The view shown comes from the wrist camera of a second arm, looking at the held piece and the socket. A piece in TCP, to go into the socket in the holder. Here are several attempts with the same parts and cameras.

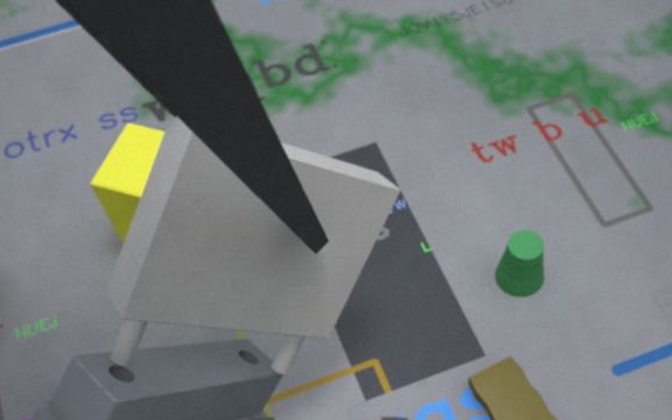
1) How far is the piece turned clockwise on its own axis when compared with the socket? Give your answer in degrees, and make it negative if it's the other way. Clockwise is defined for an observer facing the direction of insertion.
17
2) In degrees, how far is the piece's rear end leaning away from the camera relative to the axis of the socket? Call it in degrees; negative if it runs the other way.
0
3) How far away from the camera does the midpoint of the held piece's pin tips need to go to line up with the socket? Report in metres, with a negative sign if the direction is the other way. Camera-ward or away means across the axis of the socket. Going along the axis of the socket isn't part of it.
0.001
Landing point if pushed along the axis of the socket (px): [202, 373]
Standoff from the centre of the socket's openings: 0.002 m

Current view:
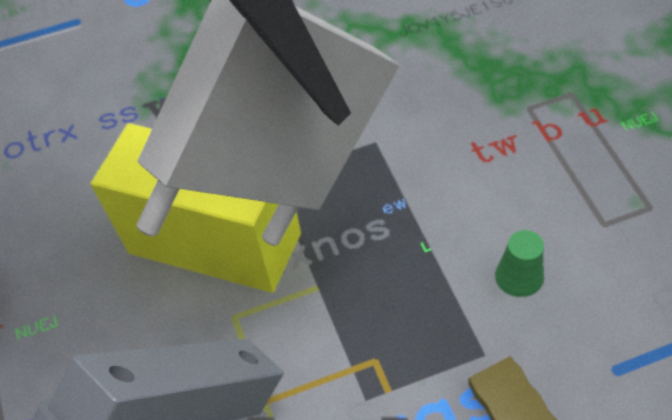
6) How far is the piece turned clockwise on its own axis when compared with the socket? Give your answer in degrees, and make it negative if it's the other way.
1
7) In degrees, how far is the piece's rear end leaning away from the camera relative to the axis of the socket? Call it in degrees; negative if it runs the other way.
0
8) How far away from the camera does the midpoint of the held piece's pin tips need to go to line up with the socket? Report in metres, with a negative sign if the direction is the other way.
-0.014
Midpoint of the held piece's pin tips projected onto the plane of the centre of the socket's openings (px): [168, 325]
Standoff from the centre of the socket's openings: 0.027 m

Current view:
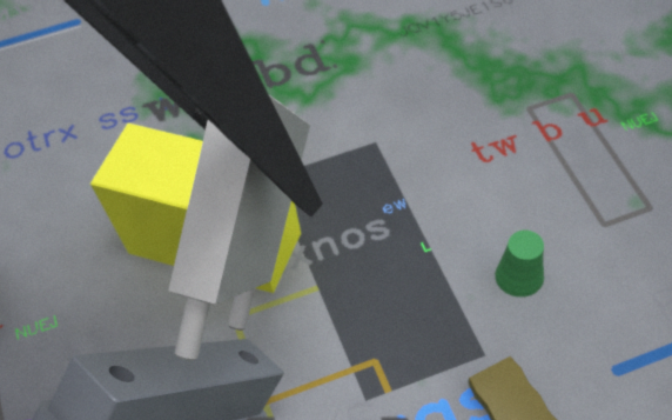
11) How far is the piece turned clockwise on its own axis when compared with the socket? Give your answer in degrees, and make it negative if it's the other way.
-25
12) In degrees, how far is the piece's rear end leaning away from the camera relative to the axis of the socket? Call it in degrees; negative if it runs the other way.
13
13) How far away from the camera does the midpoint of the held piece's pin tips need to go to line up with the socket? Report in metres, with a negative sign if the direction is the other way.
0.001
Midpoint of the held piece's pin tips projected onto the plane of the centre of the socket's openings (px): [197, 370]
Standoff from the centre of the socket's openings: 0.009 m

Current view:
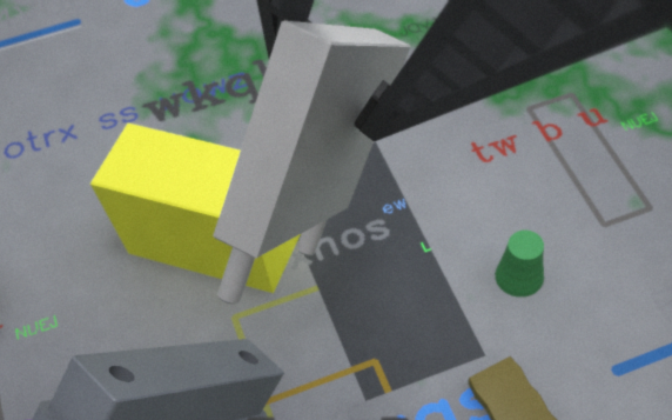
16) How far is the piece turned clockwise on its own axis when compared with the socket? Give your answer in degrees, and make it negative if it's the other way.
-18
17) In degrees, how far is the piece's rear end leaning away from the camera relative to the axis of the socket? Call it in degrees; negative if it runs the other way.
-3
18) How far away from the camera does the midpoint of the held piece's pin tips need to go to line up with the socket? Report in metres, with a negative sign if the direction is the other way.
-0.002
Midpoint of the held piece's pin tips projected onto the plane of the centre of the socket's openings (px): [215, 373]
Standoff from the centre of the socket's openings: 0.030 m

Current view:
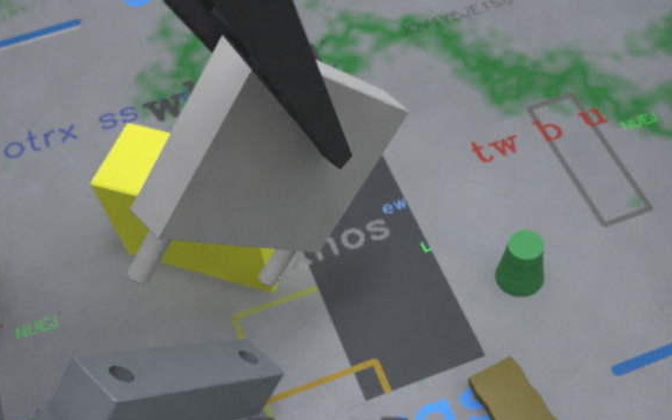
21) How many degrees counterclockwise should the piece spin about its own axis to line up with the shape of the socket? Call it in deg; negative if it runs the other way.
1
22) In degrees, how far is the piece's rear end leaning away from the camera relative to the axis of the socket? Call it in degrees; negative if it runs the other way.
-2
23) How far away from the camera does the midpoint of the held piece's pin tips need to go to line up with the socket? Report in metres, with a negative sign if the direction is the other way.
-0.004
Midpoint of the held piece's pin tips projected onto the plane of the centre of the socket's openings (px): [172, 347]
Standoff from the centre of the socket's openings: 0.020 m

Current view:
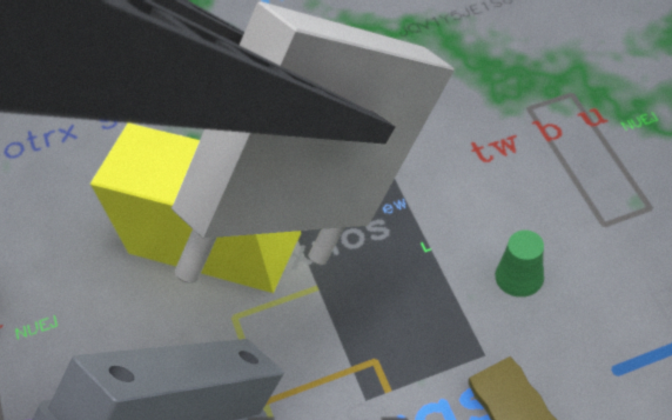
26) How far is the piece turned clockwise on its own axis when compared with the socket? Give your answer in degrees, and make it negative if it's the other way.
0
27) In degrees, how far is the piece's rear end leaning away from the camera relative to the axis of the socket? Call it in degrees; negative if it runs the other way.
-7
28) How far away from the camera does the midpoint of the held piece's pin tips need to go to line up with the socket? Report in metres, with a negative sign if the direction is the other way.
0.002
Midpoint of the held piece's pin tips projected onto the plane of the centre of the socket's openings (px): [200, 373]
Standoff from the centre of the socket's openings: 0.031 m
